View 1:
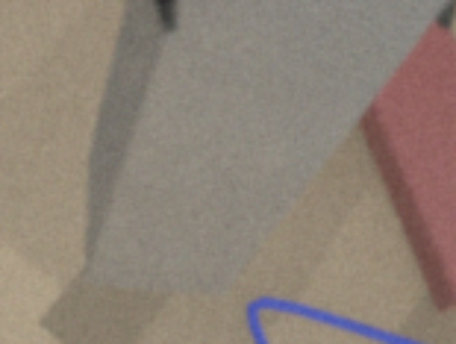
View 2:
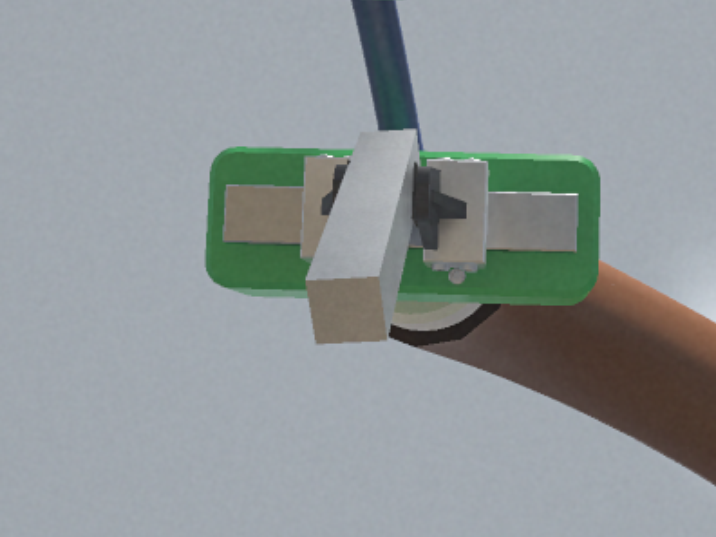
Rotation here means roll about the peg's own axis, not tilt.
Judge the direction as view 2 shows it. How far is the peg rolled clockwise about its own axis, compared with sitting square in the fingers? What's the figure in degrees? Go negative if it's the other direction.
-5
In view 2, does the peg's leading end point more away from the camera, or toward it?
toward
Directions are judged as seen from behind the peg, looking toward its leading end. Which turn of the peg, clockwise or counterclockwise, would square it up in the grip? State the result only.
counterclockwise
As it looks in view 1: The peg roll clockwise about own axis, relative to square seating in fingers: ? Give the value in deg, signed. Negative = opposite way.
+5
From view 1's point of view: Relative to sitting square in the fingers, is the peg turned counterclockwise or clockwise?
clockwise
